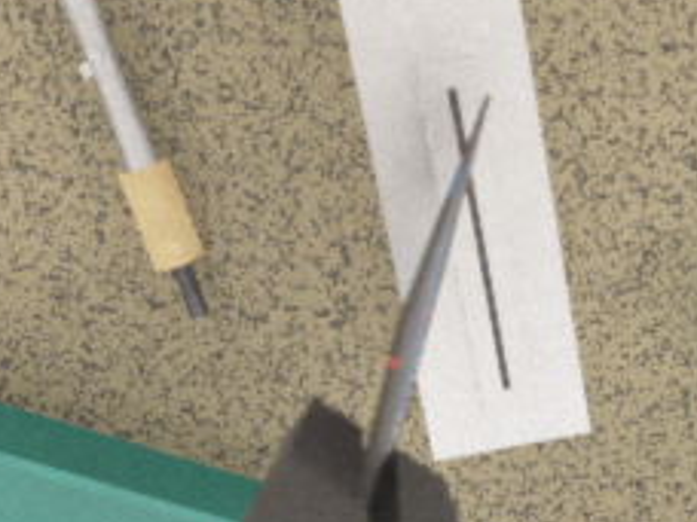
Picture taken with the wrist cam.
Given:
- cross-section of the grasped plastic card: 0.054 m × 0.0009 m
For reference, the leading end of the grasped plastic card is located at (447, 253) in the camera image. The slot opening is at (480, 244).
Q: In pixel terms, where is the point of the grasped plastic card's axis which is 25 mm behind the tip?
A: (426, 314)
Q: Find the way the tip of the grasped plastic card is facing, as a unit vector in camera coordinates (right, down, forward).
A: [0.16, -0.40, 0.90]
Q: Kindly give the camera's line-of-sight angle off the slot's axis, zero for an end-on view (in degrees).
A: 14°
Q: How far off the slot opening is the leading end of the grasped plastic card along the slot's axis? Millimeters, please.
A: Unclear when looking along the axis: probably 2 to 24 mm. A look from the side would settle it.
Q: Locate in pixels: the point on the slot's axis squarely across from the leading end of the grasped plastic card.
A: (486, 263)
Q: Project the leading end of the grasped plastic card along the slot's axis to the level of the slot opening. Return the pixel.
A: (443, 235)
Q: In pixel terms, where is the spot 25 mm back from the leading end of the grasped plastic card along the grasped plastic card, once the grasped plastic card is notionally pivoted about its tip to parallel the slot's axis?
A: (456, 294)
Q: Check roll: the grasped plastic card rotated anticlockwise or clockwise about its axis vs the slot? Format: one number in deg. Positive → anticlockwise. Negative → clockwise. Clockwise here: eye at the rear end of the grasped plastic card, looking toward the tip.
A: -25
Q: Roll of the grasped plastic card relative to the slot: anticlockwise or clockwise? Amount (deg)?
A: clockwise, 25°
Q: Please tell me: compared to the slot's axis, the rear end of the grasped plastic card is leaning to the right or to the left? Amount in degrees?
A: left, 10°
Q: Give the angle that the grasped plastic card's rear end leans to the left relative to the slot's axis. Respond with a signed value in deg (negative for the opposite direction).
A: 10
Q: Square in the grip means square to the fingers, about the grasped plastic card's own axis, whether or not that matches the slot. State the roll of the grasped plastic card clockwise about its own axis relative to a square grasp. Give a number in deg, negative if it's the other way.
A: -21
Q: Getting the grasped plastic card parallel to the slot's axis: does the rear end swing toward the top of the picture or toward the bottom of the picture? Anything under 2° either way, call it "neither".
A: up
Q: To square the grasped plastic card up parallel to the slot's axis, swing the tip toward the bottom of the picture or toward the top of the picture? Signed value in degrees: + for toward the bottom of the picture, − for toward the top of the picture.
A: 7
